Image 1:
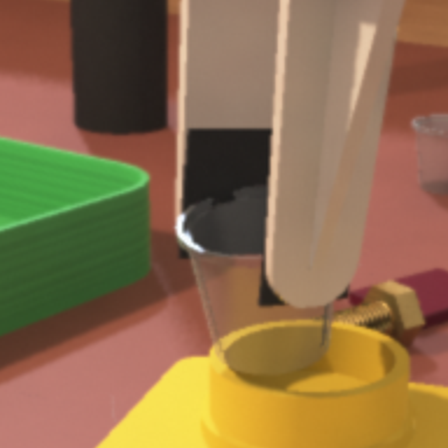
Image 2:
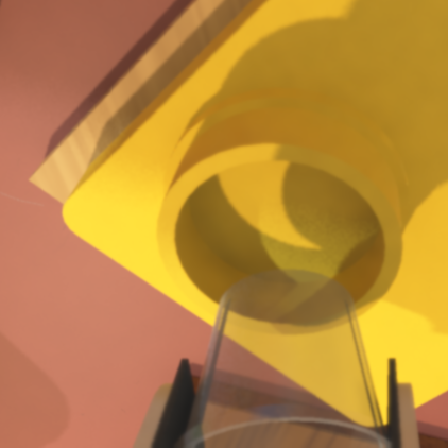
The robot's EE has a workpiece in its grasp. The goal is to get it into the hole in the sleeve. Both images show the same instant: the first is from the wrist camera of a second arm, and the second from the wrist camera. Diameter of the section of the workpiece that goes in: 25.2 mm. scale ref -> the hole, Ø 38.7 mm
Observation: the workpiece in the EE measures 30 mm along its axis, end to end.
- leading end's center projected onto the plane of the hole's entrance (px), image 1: (272, 367)
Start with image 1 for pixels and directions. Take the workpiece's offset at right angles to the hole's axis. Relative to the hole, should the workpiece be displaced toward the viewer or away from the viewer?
Away from the viewer
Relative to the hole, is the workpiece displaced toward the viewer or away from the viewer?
Toward the viewer
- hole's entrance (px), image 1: (310, 356)
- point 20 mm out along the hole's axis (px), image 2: (267, 330)
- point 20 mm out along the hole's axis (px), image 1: (312, 272)
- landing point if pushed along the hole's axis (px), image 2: (289, 291)
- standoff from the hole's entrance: 5.6 mm
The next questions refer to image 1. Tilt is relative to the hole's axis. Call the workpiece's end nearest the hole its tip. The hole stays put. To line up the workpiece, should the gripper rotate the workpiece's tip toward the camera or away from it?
Rotate the tip 9° toward the camera.
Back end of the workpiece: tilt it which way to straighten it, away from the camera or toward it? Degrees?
Away from the camera, 9°
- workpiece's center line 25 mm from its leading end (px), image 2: (286, 442)
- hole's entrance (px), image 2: (280, 249)
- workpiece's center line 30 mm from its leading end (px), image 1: (262, 219)
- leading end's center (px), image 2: (286, 312)
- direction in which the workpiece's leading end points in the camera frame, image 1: [0.02, 0.87, 0.49]
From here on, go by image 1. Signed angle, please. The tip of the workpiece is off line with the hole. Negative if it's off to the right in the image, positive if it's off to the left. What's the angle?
-5°
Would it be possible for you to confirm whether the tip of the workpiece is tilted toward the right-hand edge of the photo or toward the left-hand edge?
It is tilted toward the right-hand edge.
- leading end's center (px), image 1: (272, 343)
